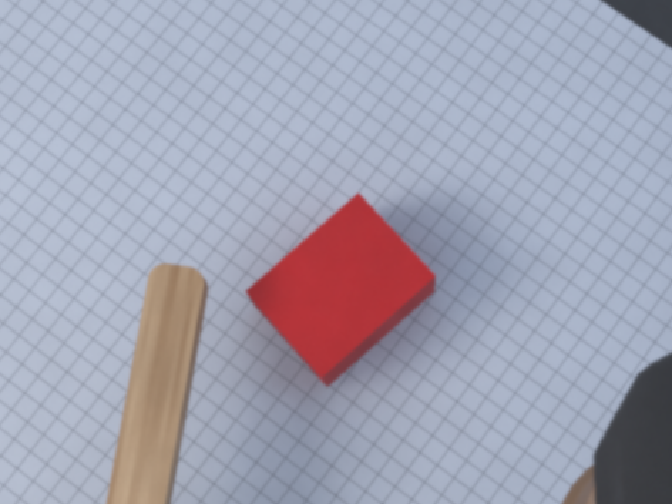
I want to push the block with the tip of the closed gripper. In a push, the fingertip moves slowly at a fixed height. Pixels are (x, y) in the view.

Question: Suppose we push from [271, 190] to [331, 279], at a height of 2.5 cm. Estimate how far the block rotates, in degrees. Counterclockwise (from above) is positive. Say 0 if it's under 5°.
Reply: 0
